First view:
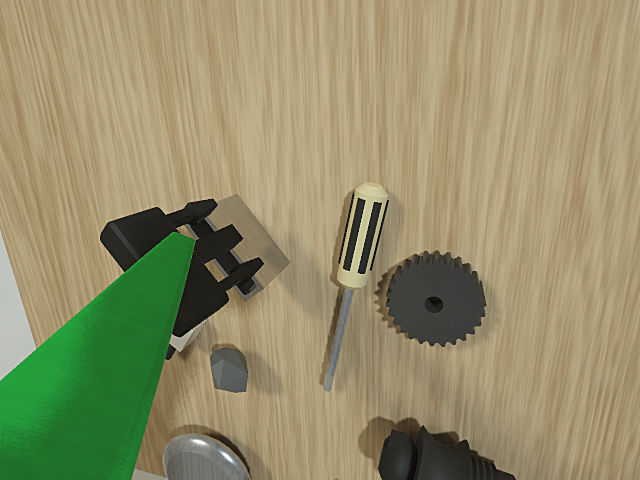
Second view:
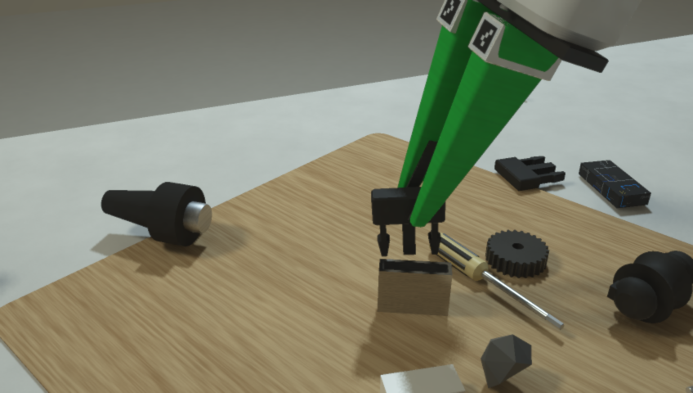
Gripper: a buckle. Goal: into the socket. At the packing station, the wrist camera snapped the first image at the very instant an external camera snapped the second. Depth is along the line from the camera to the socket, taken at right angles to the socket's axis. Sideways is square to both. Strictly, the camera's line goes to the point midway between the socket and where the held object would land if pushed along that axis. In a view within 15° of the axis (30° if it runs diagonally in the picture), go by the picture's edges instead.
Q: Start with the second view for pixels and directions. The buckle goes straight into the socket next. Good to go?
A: Not yet. Swing the buckle's tail end 4 deg right and 8 deg to the far side, pivoting on its leading end. Turn it 3 deg clockwise, as seen from its tail end. Move the buckle 0.0041 m right and 0.0115 m to the near side. Then push it straight in.
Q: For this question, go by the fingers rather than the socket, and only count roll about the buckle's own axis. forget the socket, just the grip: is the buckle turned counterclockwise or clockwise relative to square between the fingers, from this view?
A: clockwise
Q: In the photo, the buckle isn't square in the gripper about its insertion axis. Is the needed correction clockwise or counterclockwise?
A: Counterclockwise
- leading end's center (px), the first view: x=233, y=235
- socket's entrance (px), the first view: x=223, y=256
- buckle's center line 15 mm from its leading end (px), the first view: x=207, y=248
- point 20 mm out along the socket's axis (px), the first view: x=194, y=275
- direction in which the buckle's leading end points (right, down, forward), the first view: [0.44, -0.32, 0.84]
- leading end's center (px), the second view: x=409, y=251
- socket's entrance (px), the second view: x=415, y=266
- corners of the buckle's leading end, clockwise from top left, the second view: x=381, y=248, x=436, y=245, x=437, y=254, x=381, y=256
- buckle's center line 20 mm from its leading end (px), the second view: x=408, y=225
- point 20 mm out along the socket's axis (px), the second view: x=417, y=237
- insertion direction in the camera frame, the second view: [0.00, 0.87, 0.50]
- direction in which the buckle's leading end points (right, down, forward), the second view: [0.08, 0.79, 0.61]
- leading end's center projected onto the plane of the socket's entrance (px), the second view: x=409, y=254
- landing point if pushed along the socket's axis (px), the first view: x=236, y=234
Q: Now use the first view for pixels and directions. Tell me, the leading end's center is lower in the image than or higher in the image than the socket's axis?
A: higher
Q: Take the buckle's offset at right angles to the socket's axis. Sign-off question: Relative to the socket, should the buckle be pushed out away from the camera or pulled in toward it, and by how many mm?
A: Out away from the camera, 11.2 mm
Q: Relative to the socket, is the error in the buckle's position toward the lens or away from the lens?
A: Toward the lens
